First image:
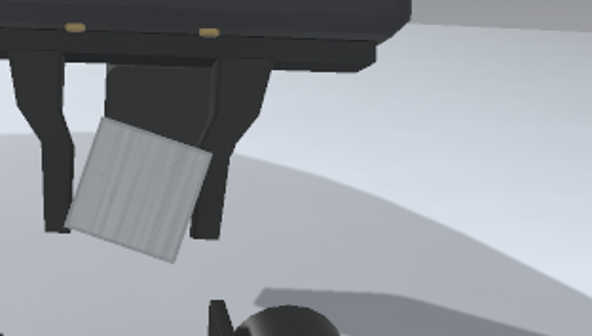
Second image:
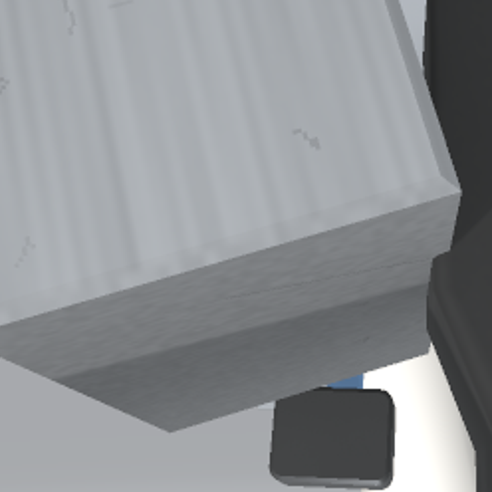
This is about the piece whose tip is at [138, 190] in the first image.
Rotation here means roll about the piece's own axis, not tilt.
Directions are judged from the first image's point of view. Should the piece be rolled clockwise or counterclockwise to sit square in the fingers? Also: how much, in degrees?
16° counterclockwise
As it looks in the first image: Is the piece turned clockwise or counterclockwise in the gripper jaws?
clockwise
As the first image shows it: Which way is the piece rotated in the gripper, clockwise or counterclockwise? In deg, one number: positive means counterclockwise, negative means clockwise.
-16
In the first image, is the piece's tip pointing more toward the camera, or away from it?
toward
